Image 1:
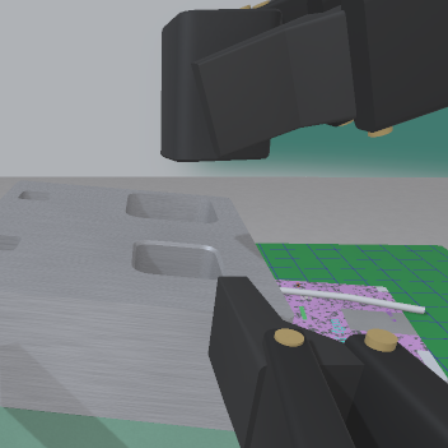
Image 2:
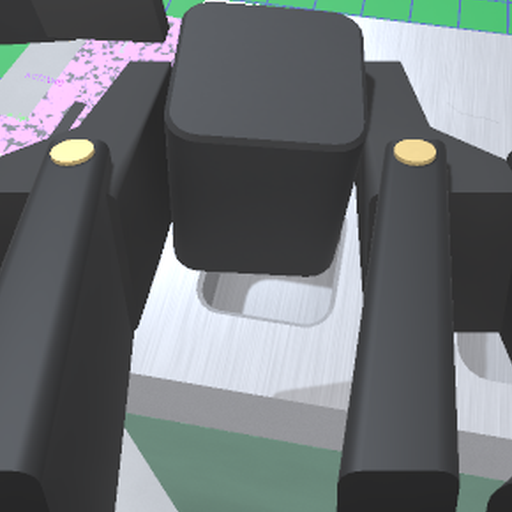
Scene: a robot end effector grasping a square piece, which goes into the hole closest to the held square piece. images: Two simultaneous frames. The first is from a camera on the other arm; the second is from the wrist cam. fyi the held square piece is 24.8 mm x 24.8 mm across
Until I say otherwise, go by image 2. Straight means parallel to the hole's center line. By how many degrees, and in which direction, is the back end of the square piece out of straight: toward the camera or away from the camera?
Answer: 3.4°, away from the camera
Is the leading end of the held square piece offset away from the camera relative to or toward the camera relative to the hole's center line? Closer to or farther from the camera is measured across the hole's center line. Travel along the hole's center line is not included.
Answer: Toward
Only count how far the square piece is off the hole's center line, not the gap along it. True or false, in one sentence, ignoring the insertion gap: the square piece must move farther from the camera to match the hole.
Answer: True, it must move farther from the camera.
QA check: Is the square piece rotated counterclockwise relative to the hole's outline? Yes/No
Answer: Yes
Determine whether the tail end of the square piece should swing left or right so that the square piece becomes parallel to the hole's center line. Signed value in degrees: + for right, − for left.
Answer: -7.9
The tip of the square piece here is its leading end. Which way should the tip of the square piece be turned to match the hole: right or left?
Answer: Right
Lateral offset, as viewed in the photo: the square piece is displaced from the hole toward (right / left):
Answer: Left
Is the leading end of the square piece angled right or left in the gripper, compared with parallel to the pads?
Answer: Left
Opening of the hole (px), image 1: x=177, y=258
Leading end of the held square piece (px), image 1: x=211, y=157
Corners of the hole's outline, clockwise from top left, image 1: x=136, y=240, x=214, y=246, x=225, y=279, x=134, y=271
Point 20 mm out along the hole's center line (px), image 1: x=186, y=191
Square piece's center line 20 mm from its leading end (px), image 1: x=215, y=75
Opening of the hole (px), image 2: x=273, y=254
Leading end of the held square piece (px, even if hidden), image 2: x=257, y=206
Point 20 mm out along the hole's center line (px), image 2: x=267, y=206
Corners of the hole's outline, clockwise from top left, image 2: x=227, y=190, x=345, y=208, x=325, y=325, x=196, y=304
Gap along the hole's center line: 29.8 mm
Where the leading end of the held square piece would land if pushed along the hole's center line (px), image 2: x=269, y=279
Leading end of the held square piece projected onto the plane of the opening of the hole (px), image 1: x=195, y=259
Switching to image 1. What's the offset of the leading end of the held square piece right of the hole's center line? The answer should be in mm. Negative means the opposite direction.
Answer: 5.2
